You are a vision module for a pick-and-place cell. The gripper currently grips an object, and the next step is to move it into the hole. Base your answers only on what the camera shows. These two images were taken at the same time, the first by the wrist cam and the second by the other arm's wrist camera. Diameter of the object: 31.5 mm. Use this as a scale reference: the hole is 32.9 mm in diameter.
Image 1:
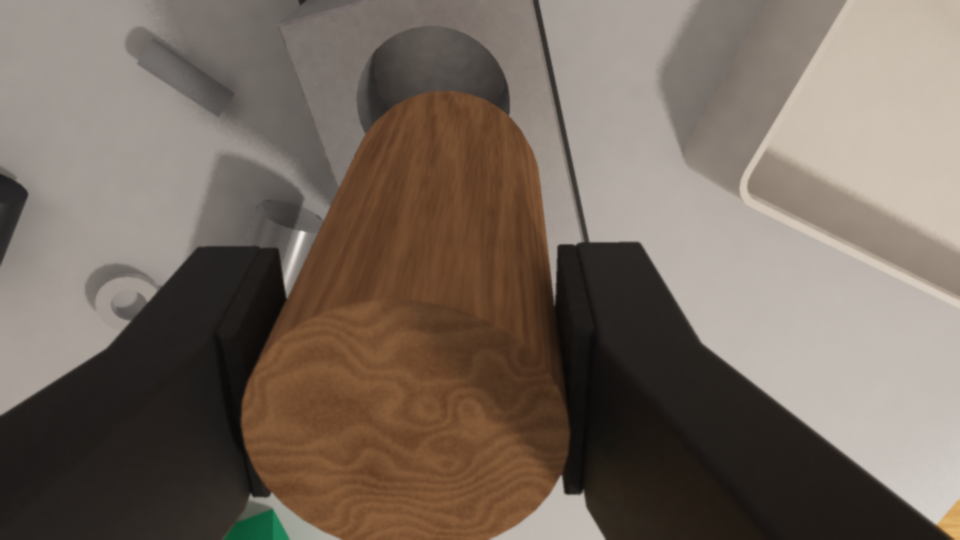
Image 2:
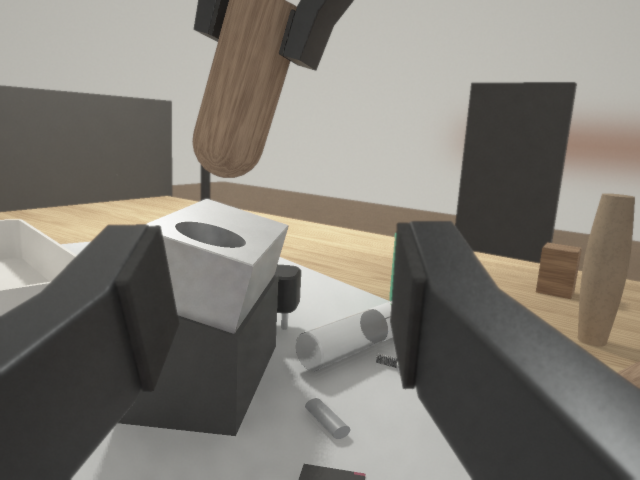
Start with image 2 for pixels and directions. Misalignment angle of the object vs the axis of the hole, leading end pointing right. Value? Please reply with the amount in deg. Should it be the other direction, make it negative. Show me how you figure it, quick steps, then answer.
Leading end at (218, 175)
50 mm back along its center line: (250, 66)
If it were straight, that would be at (247, 64)
The difference has a component of 3.3 px right
At about 2.37 px/mm, that's 3.3 / 2.37 = 1.4 mm
Its back end leans asin(1.4 / 50) = 2° that way, so its leading end points left
=> -2
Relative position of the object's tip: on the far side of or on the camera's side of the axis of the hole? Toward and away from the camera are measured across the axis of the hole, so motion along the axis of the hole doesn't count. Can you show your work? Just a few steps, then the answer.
Image 2: leading end at (218, 175), hole at (211, 234)
Image 1: leading end at (450, 154), hole at (433, 105)
Let g be the gap along the axis, d the offset away from image 2's camera, and s the offset to the right in image 2
s ≈ -3.2 mm
In image 2 it looks 26.7 mm out along the axis: 0.96 g + 0.28 d = 26.7
In image 1 it looks 4.9 mm across the axis (right is positive): 0.66 d - 0.75 s = 4.9
Solving: g = 26.7 mm, d = 3.8 mm
=> far side
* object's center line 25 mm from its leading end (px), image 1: (441, 211)
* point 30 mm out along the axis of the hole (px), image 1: (424, 151)
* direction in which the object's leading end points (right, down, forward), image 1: [0.02, -0.49, 0.87]
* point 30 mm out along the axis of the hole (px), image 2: (227, 171)
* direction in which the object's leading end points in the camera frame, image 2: [-0.32, 0.92, 0.22]
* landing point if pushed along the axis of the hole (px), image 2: (204, 230)
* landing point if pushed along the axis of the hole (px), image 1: (455, 113)
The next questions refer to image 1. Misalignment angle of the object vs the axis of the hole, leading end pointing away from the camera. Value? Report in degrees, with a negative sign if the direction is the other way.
-1
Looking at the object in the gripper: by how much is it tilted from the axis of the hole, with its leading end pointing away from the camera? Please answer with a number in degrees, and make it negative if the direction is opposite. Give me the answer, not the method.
-1
